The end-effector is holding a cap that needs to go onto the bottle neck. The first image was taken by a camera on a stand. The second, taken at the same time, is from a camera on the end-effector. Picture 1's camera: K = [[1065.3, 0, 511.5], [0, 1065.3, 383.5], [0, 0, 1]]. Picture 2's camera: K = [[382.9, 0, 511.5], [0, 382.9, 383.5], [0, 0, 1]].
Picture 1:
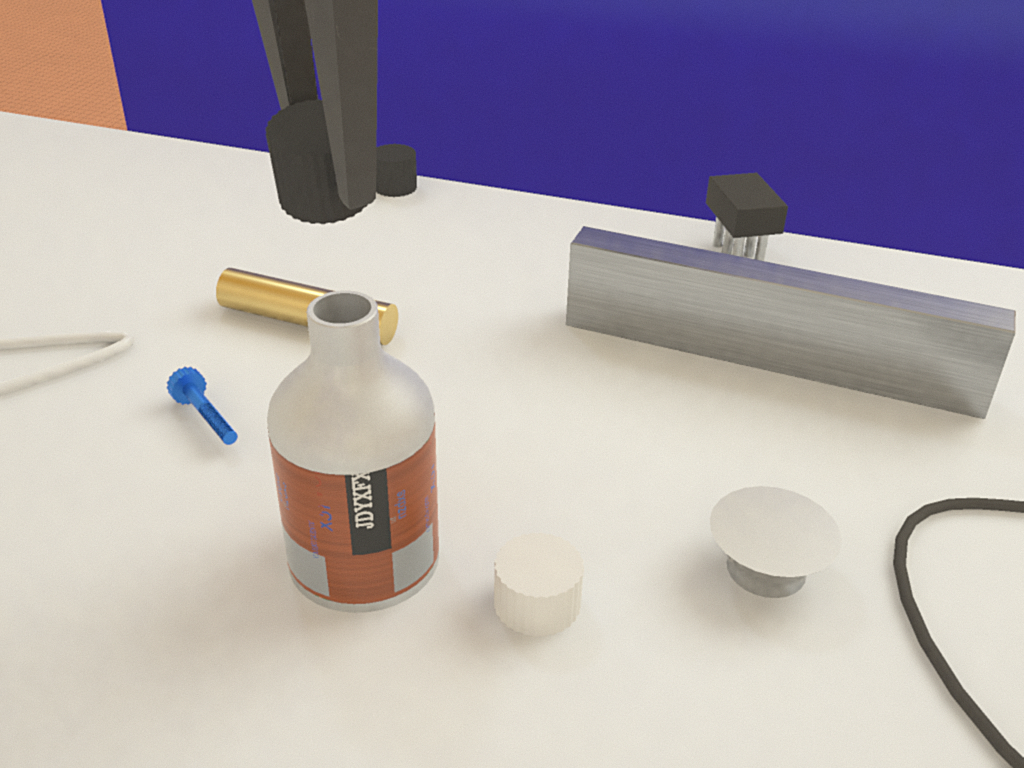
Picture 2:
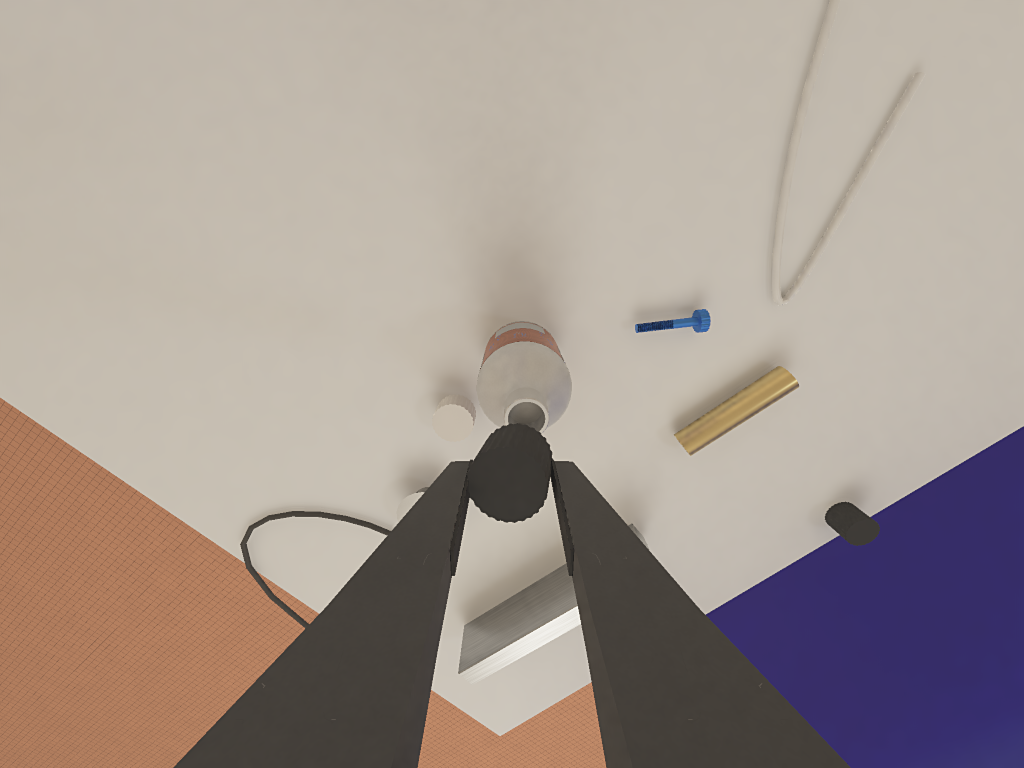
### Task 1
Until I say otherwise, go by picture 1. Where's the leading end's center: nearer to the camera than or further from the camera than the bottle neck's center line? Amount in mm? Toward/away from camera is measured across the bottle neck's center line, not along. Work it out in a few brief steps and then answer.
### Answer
Picture 1: leading end at [325, 194], bottle neck at [342, 308]
Picture 2: leading end at [517, 456], bottle neck at [526, 419]
Let g be the gap along the axis, d the offset away from picture 1's camera, and s the offset to the right in picture 1
s ≈ -1.6 mm
In picture 1 it looks 29.0 mm out along the axis: 0.85 g + 0.53 d = 29.0
In picture 2 it looks -4.1 mm across the axis (right is positive): 0.91 d - 0.41 s = -4.1
Solving: g = 37.4 mm, d = -5.2 mm
=> Nearer, 5.2 mm
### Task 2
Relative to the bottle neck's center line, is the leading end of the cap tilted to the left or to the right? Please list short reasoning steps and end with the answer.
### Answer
Leading end at [325, 194]
20 mm back along its center line: [315, 128]
If it were straight, that would be at [318, 120]
The difference has a component of 4.1 px to the left
At about 4.17 px/mm, that's 4.1 / 4.17 = 1.0 mm
Its tail end leans asin(1.0 / 20) = 3° that way, so its leading end points to the right
=> Right
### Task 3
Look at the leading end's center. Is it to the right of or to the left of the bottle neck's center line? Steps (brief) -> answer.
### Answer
Leading end at [325, 194], bottle neck at [342, 308]
Gap along the axis ≈ 37.3 mm
Pushed straight on, it lands at [337, 318]
Its miss has a component of 6.0 px to the left
Scale that way ≈ 3.64 px/mm
Offset = 6.0 / 3.64 = 1.6 mm
=> Left
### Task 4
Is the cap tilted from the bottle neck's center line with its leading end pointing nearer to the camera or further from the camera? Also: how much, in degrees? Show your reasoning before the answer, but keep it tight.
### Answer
Leading end at [325, 194]
20 mm back along its center line: [315, 128]
If it were straight, that would be at [318, 120]
The difference has a component of 6.1 px nearer to the camera
At about 1.6 px/mm, that's 6.1 / 1.6 = 3.8 mm
Its tail end leans asin(3.8 / 20) = 11° that way, so its leading end points further from the camera
=> Further, 11°
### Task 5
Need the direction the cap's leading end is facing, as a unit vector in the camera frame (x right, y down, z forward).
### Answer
[0.00, 0.68, 0.74]
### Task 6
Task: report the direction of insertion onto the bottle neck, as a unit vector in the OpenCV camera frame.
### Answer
[-0.02, 0.81, 0.59]
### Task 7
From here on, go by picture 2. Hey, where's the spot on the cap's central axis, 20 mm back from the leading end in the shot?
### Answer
[506, 485]
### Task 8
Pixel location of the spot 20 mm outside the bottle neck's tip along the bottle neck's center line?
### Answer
[528, 441]
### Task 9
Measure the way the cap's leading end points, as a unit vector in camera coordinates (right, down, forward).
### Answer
[0.17, -0.22, 0.96]
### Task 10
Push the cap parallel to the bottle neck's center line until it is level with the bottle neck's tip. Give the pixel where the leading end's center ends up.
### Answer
[516, 412]
